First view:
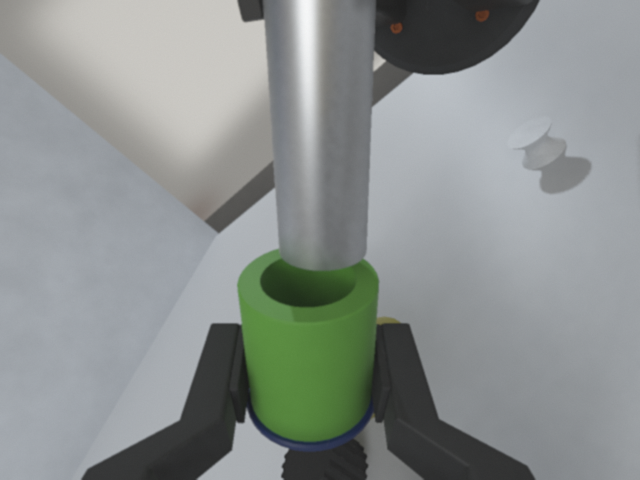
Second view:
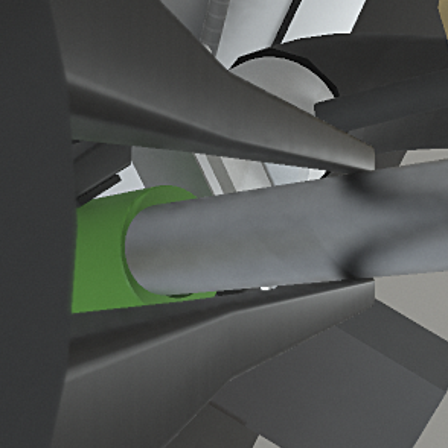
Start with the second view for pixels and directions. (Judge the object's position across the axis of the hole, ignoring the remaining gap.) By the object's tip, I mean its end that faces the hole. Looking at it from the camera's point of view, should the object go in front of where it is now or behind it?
behind
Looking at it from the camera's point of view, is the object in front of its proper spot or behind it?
front
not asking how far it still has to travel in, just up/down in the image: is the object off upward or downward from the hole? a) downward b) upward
b
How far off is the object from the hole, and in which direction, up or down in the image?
1.0 mm up
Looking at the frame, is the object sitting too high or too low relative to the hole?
Too high
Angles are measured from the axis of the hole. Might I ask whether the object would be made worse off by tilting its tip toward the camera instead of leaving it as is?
No
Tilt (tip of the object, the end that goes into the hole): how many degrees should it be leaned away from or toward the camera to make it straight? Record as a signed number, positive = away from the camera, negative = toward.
-3°
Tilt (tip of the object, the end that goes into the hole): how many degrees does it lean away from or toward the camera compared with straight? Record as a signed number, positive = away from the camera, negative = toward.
3°
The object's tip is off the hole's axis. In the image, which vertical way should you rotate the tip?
Down
